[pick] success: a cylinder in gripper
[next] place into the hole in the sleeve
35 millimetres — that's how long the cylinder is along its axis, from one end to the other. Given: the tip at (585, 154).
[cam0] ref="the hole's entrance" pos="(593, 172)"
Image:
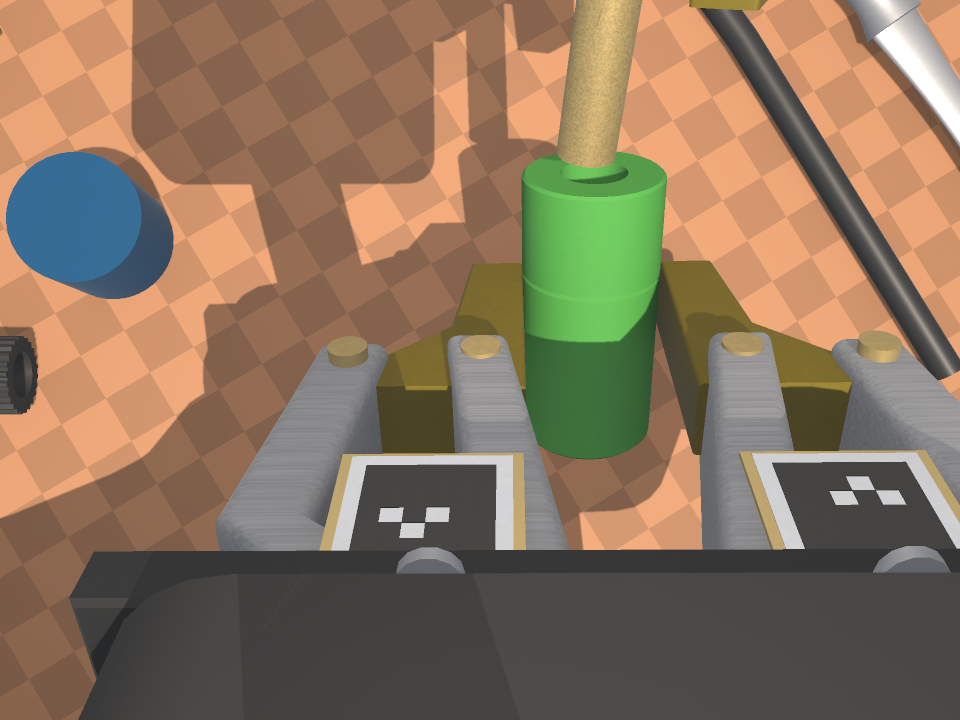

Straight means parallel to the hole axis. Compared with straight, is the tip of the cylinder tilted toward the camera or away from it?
The tip is tilted 5.9° away from the camera.
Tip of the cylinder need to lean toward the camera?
Yes
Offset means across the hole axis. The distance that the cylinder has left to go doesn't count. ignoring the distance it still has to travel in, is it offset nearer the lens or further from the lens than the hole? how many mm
nearer the lens, 8.6 mm
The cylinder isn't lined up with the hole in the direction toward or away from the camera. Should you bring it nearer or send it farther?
Farther
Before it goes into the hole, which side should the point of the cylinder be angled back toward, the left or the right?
It should be angled back toward the right.
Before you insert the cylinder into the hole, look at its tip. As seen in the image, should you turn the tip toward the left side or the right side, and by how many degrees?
The right side, 6.4 degrees
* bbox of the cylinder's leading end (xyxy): [556, 142, 615, 167]
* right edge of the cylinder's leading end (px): (615, 158)
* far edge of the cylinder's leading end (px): (586, 142)
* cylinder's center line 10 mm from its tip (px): (597, 74)
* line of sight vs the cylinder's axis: 65.7°
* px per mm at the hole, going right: 7.6
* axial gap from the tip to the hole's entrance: 5.2 mm
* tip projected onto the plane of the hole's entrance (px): (584, 195)
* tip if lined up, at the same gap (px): (595, 133)
